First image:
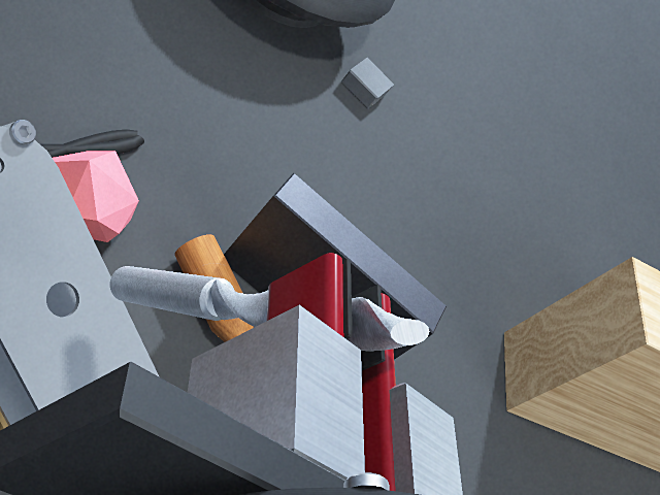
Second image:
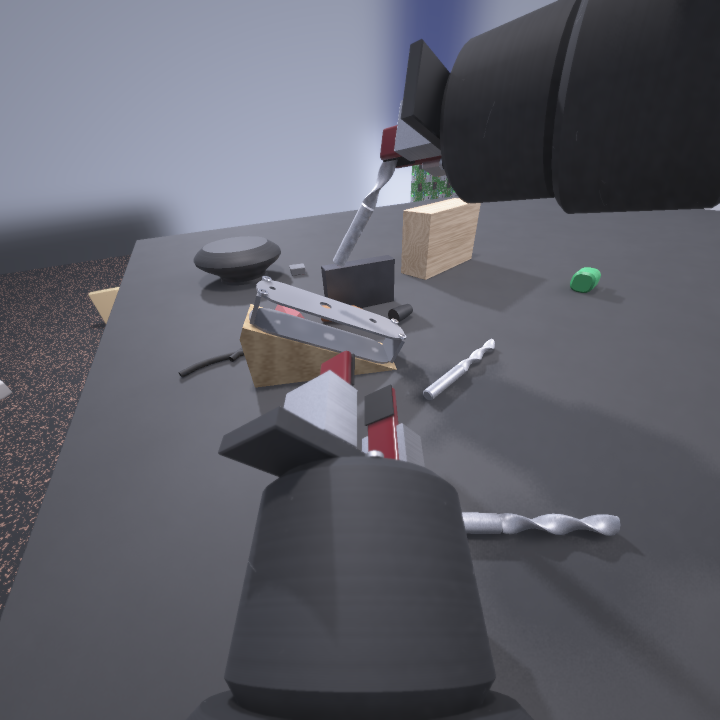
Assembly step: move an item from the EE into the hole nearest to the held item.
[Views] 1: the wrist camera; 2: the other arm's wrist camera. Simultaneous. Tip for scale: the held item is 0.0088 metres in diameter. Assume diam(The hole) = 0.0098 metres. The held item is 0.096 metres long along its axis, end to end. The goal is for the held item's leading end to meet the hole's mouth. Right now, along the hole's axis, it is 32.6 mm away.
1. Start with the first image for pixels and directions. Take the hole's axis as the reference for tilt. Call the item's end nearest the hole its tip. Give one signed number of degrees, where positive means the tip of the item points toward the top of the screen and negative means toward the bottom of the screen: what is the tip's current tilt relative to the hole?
8

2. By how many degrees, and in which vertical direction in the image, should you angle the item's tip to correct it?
8° down

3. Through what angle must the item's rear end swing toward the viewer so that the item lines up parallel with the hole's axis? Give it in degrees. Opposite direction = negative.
-6

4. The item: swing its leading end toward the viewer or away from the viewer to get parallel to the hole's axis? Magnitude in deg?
toward, 6°
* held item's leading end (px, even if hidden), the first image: (124, 283)
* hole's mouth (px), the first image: (63, 299)
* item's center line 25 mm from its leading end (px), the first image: (175, 292)
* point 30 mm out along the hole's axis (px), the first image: (121, 293)
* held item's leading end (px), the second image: (338, 263)
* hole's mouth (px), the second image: (325, 305)
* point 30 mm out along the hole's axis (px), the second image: (339, 268)
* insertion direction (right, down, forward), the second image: [-0.39, 0.79, 0.48]
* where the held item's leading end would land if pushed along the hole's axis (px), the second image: (322, 304)
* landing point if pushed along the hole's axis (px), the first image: (61, 291)

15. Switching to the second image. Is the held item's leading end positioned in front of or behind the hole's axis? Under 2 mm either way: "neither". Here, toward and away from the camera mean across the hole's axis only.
neither
